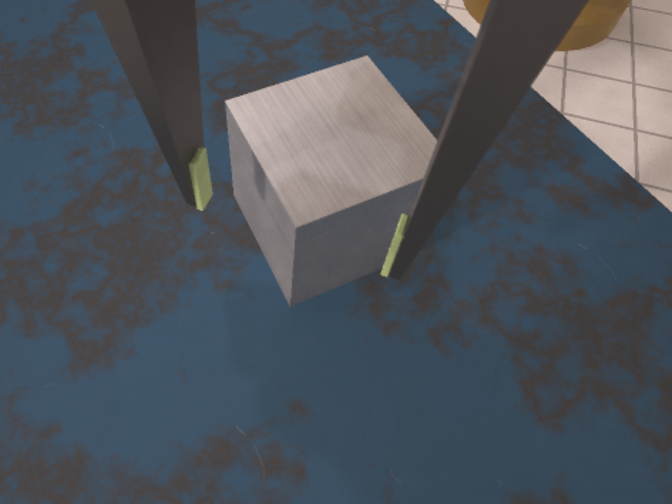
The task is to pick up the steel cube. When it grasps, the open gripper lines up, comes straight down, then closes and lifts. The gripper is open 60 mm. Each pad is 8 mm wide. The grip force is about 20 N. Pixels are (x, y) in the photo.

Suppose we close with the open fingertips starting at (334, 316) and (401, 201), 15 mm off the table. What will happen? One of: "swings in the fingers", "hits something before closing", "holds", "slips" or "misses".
hits something before closing
